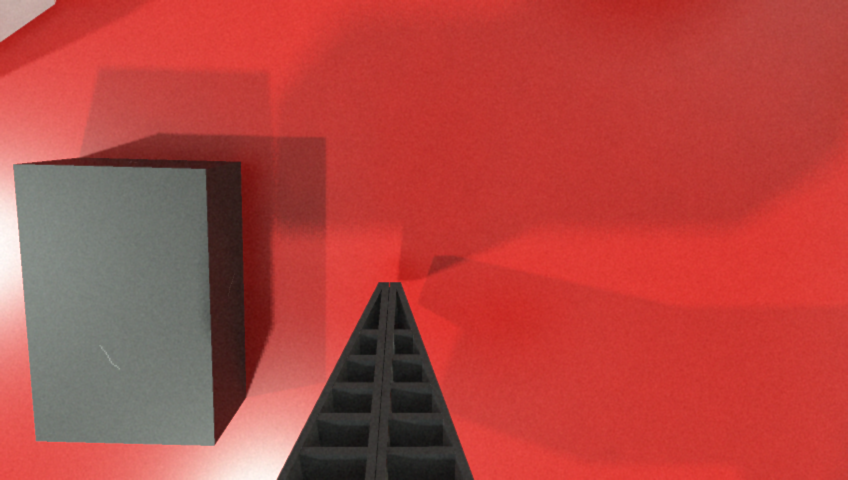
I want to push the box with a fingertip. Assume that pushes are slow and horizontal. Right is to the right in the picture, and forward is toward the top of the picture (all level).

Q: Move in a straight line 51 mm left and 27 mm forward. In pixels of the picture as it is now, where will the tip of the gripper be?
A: [193, 202]

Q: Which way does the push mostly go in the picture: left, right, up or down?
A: left

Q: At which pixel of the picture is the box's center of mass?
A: [143, 294]

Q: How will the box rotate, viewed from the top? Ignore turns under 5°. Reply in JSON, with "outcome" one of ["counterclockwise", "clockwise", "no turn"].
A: {"outcome": "counterclockwise"}
